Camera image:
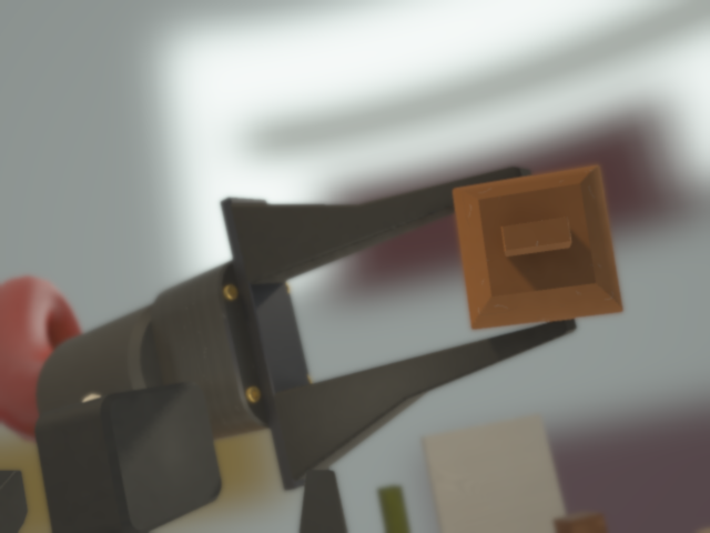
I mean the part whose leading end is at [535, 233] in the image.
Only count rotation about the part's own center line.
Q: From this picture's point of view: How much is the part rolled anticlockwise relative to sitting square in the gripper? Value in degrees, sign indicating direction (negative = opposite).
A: -8

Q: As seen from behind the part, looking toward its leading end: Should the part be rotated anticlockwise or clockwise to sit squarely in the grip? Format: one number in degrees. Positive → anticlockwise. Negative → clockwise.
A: -8

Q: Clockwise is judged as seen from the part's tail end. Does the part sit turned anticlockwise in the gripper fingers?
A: Yes
